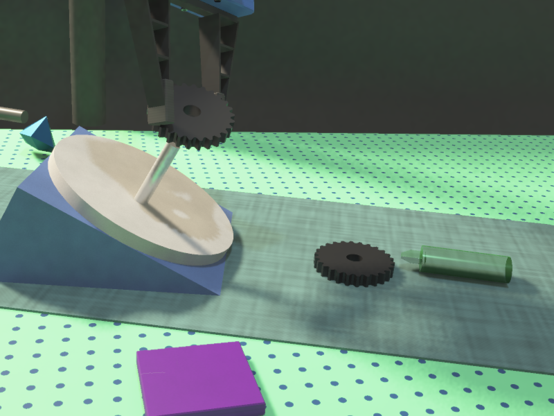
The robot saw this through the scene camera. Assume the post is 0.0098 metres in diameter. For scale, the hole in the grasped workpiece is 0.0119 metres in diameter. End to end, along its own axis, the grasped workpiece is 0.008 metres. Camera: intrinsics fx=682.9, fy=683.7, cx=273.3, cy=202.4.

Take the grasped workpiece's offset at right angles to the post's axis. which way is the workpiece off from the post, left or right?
right
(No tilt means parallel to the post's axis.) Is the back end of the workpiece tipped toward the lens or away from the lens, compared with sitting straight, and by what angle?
Toward the lens, 25°
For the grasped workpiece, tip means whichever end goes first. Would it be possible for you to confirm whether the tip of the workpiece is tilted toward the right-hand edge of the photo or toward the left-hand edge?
It is tilted toward the right-hand edge.
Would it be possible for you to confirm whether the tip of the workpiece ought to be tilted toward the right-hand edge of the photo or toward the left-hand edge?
It ought to be tilted toward the left-hand edge.
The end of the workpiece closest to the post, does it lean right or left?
It leans right.
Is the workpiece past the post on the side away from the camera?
Yes
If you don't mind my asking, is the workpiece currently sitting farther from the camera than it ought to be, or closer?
farther
